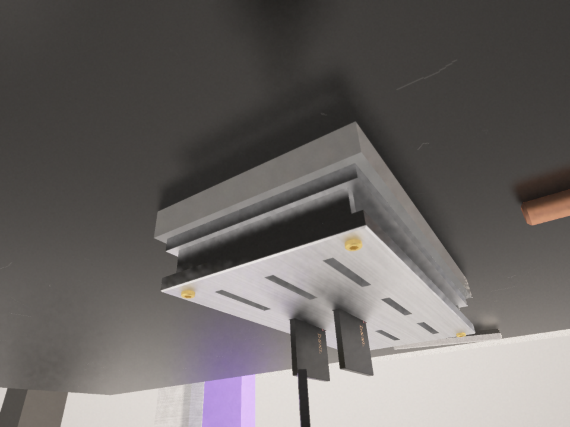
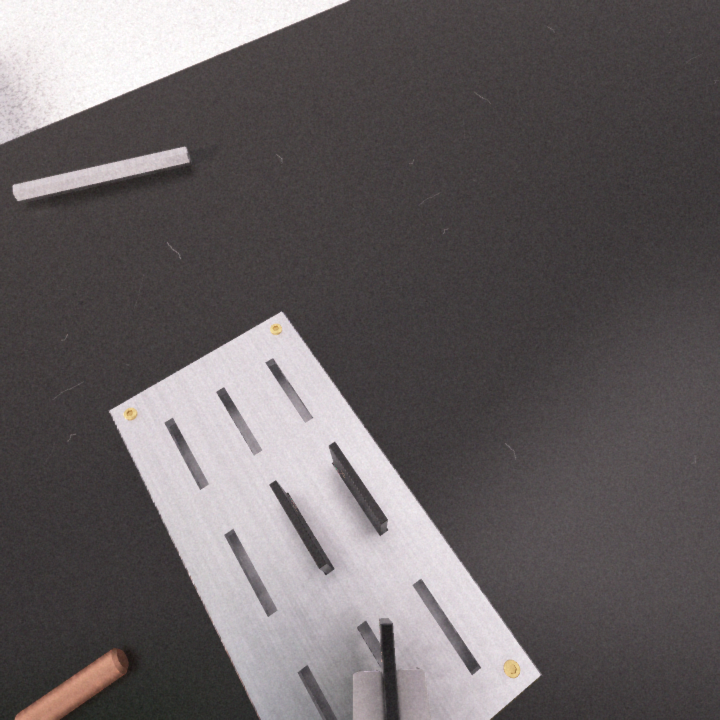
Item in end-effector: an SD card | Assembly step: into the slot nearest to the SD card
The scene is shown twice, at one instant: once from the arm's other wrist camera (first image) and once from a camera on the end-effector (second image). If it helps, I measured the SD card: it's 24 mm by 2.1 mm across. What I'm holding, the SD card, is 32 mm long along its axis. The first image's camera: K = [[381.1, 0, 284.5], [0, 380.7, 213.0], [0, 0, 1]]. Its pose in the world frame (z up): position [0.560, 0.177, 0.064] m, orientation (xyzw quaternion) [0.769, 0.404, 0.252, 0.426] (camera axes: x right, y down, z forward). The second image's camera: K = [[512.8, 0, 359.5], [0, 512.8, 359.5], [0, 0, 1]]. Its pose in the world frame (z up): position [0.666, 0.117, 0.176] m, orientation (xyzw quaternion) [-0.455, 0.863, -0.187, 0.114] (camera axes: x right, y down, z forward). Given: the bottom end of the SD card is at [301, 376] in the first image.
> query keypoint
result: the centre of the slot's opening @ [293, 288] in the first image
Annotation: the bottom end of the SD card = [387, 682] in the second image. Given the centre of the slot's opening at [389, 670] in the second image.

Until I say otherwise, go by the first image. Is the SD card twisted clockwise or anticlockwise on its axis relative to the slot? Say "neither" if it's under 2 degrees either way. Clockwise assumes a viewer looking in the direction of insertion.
clockwise

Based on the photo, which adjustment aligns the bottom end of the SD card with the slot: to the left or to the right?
left
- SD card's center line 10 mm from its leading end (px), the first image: [304, 419]
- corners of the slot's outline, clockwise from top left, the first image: [263, 277], [273, 274], [318, 297], [309, 299]
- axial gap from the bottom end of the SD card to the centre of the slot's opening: 23.8 mm
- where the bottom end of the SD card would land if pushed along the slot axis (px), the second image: [385, 668]
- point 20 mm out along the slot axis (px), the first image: [297, 360]
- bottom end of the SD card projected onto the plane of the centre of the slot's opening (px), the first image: [296, 288]

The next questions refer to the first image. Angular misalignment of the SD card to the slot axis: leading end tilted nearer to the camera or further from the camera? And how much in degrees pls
0 degrees

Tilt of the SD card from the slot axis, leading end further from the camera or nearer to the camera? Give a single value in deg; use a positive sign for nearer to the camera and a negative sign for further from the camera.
0
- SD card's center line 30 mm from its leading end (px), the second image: [391, 709]
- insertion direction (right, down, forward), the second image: [0.03, 0.43, 0.90]

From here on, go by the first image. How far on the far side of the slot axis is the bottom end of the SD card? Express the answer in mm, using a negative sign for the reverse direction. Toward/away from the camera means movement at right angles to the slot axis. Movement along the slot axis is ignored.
0.3
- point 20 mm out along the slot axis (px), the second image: [391, 681]
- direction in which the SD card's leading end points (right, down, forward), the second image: [0.03, 0.43, 0.90]

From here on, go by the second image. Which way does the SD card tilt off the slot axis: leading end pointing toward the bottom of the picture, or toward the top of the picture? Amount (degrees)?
0 degrees
